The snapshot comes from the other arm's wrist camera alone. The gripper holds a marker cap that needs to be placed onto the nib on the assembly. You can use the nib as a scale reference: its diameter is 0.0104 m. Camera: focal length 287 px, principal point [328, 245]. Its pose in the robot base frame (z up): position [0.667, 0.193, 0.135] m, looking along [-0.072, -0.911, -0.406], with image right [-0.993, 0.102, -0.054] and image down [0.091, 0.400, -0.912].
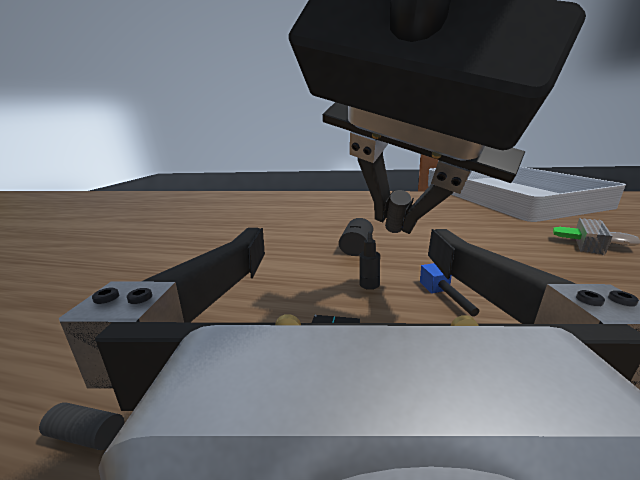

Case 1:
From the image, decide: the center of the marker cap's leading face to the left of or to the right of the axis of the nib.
Right
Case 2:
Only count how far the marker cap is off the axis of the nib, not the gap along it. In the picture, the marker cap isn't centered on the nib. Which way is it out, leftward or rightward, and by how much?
Rightward, 19 mm
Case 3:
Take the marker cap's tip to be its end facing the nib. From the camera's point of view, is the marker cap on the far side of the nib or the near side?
The far side
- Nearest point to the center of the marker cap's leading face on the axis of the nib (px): [369, 227]
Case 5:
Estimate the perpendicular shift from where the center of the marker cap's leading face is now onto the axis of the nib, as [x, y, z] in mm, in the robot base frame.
[19.6, -1.2, 0.0]
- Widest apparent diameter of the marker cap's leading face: 18 px
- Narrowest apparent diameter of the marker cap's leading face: 14 px
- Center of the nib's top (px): [369, 232]
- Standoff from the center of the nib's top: 4 mm
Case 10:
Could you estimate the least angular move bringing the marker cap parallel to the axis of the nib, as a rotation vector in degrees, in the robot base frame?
[32, -4, 0]
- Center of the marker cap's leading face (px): [394, 226]
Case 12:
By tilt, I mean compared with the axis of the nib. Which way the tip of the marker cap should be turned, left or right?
It should be turned to the right.
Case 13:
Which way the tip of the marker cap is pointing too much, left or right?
It points too much to the left.
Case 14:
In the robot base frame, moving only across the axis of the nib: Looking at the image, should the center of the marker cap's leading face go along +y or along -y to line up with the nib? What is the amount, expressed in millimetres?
-y, 1 mm
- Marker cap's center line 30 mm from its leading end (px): [399, 200]
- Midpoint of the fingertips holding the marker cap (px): [395, 220]
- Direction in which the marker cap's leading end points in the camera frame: [0.05, 0.55, 0.83]
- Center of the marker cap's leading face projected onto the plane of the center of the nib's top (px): [394, 230]
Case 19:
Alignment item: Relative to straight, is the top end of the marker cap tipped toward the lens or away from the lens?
The top end is tipped 32° toward the lens.
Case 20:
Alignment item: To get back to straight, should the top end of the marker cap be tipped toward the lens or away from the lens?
The top end should be tipped 32° away from the lens.
